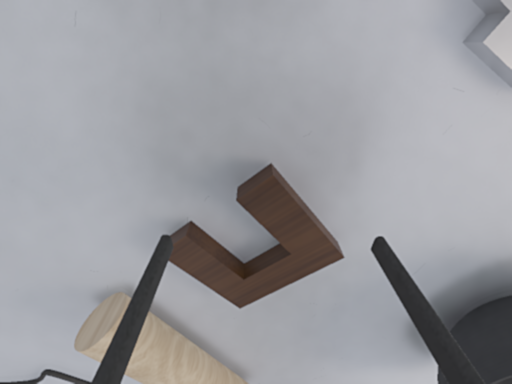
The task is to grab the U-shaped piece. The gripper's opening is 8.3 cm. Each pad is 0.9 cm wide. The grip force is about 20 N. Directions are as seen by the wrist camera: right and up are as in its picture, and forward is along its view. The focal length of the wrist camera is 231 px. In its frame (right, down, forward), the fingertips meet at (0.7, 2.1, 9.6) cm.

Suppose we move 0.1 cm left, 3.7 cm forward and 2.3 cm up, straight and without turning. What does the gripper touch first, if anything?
The table
